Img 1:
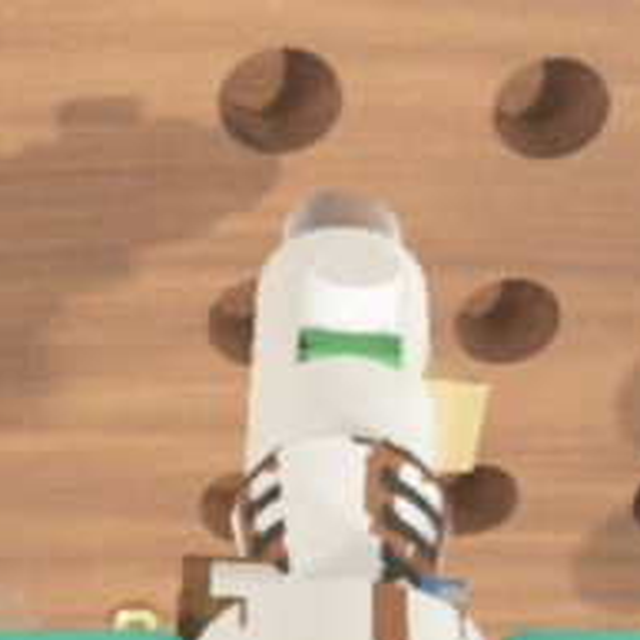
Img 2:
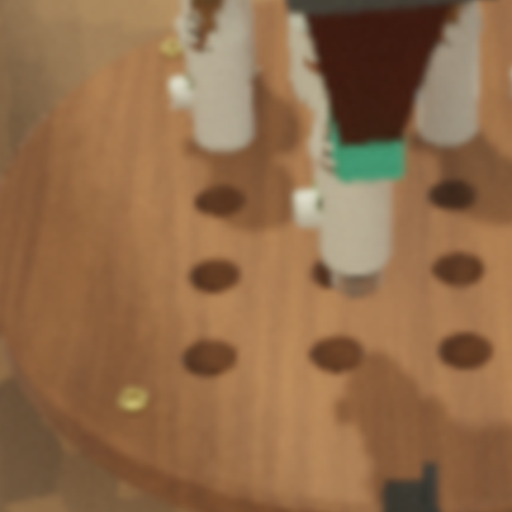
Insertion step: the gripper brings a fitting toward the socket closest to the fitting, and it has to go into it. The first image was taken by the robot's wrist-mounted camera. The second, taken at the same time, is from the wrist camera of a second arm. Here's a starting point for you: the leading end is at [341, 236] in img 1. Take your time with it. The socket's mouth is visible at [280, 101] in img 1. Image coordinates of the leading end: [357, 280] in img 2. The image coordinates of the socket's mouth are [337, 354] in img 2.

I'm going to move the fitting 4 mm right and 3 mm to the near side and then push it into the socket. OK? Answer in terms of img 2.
No. That move goes the wrong way. Swing the fitting's back end 8° to the far side, pivoting on its leading end. Move the fitting 4 mm left and 3 mm to the near side. Then push it straight in.
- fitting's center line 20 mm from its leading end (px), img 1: [341, 428]
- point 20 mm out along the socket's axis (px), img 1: [316, 256]
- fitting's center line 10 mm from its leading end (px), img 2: [355, 234]
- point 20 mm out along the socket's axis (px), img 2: [331, 253]
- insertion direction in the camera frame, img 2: [0.01, 0.66, 0.75]
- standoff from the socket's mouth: 12 mm
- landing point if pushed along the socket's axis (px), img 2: [359, 340]
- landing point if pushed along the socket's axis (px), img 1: [317, 144]
